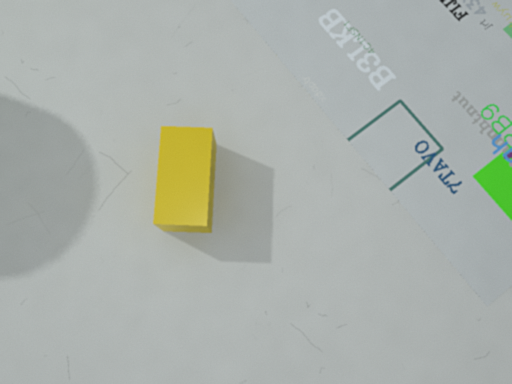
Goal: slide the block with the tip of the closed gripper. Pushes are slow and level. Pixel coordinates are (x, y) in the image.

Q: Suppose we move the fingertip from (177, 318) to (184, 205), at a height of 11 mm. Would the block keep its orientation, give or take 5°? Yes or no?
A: Yes
